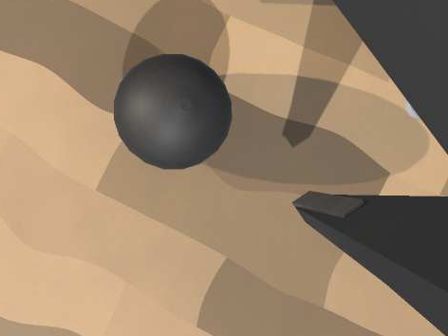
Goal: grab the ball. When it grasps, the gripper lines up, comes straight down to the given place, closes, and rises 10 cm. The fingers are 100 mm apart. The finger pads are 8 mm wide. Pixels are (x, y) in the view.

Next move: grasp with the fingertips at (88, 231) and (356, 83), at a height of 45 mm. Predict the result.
The fingers miss it, and close on air.
